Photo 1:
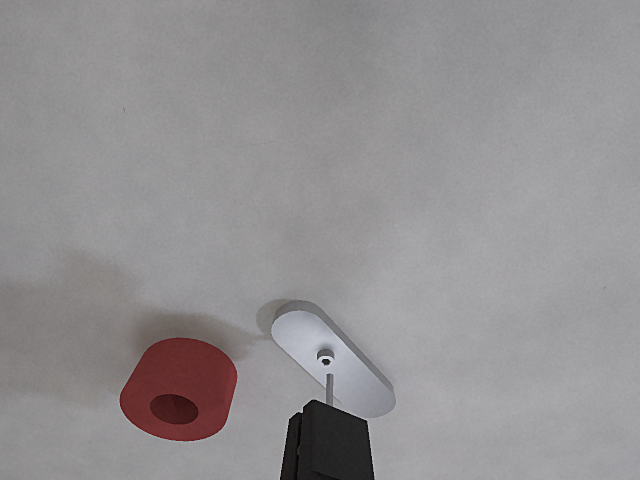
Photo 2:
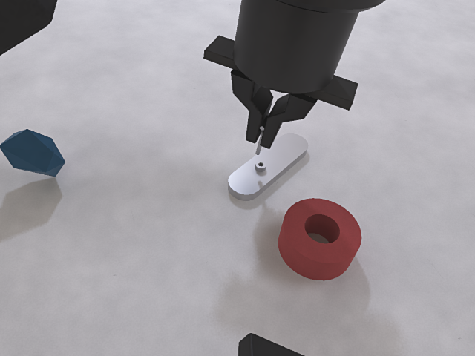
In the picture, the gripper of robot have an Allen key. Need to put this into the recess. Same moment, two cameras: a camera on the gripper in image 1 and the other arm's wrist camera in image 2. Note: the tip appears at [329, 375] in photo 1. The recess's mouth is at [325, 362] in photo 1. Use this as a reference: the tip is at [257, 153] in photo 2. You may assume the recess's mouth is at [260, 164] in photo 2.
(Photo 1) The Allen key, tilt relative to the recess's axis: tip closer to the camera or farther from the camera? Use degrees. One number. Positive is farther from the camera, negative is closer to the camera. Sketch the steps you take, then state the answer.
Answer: If it were straight, the Allen key would be seen about 50° from end-on
It's seen about 55° from end-on
Its back end leans 55 - 50 = 5° farther from the camera, so its tip points closer to the camera
So: -5
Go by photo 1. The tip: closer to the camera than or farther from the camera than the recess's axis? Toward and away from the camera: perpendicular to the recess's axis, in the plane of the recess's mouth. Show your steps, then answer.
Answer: Photo 1: tip at [329, 375], recess at [325, 362]
Photo 2: tip at [257, 153], recess at [260, 164]
Let g be the gap along the axis, d the offset away from photo 1's camera, and s the offset to the right in photo 1
s ≈ 1.6 mm
In photo 1 it looks 4.9 mm out along the axis: 0.75 g + 0.66 d = 4.9
In photo 2 it looks -3.5 mm across the axis (right is positive): 0.92 d - 0.38 s = -3.5
Solving: g = 9.3 mm, d = -3.1 mm
So: closer
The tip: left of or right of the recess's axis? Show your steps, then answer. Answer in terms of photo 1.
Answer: Tip at [329, 375], recess at [325, 362]
Gap along the axis ≈ 9.4 mm
Pushed straight in, it lands at [329, 356]
Its miss has a component of 3.8 px right
Scale that way ≈ 2.34 px/mm
Offset = 3.8 / 2.34 = 1.6 mm
So: right
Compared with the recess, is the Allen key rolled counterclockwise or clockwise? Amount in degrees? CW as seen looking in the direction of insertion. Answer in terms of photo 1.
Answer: Unclear from this view: somewhere between 16° clockwise and 31° counterclockwise. I'd look again from closer, or from another side.
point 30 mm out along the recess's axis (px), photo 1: [326, 429]
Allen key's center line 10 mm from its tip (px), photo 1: [329, 398]
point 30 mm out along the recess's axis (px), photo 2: [266, 131]
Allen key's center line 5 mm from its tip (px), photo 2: [258, 148]
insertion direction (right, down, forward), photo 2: [-0.07, 0.68, 0.73]
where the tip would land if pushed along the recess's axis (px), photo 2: [256, 163]
